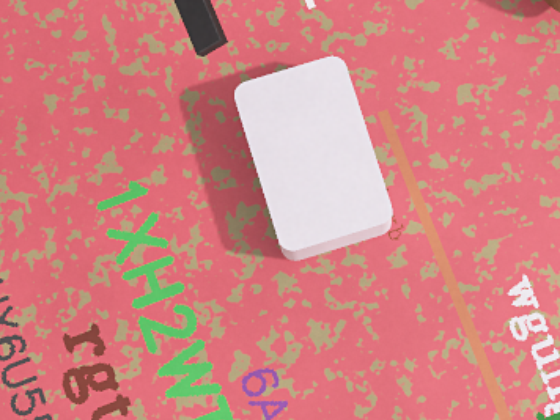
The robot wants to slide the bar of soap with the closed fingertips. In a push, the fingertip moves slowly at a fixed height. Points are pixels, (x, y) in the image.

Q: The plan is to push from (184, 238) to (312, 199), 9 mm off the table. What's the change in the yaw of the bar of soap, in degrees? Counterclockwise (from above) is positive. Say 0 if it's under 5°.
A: 25
